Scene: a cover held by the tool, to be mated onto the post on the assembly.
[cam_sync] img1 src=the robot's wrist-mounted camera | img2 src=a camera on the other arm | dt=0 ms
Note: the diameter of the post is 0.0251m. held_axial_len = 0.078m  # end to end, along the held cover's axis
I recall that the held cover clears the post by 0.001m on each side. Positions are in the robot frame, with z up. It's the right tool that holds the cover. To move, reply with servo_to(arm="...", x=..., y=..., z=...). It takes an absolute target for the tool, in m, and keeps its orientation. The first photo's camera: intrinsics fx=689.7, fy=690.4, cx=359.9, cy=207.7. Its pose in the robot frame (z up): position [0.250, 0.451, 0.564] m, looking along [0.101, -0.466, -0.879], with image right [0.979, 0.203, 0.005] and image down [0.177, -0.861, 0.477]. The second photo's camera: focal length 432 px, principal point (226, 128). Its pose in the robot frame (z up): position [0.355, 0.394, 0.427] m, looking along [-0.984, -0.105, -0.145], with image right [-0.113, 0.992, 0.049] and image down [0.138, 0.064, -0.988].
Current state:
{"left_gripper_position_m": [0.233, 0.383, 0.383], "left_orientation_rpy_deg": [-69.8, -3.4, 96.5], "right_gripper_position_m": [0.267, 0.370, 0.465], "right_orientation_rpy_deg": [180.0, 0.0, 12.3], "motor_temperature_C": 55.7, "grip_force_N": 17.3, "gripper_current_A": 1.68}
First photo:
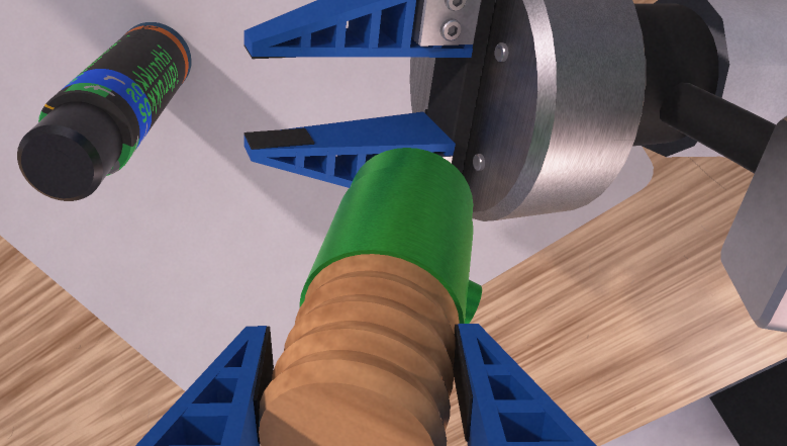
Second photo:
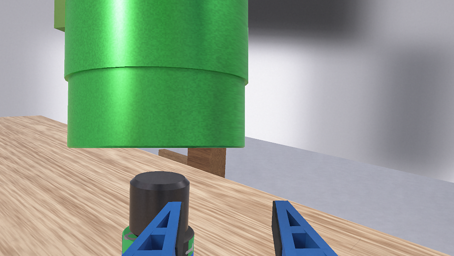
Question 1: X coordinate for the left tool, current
0.233 m
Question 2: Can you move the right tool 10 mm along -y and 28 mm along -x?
servo_to(arm="right", x=0.239, y=0.360, z=0.465)
